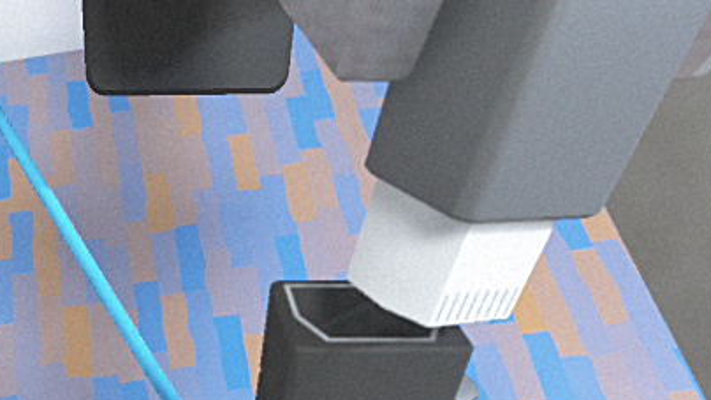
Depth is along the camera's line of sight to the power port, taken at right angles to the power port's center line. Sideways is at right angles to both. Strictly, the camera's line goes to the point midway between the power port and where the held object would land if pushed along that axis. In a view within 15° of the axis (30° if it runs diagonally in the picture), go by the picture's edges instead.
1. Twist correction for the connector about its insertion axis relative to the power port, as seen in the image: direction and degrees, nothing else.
clockwise 21°
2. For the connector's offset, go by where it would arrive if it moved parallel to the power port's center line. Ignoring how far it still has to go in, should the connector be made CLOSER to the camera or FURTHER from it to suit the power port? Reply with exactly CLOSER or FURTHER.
FURTHER
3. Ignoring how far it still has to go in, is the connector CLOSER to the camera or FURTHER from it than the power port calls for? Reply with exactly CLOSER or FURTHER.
CLOSER
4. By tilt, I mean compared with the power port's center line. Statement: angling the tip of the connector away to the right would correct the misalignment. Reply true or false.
true
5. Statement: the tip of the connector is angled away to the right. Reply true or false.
false
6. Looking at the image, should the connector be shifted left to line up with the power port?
Yes
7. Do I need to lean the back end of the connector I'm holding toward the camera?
Yes.
